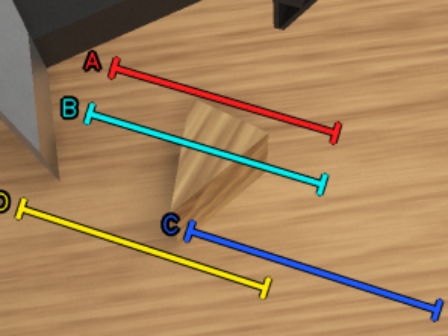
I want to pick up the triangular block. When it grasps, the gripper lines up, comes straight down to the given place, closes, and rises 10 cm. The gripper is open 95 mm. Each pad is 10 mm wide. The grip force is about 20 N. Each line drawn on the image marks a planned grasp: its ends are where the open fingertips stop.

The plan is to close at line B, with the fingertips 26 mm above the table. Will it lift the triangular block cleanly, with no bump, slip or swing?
Yes.
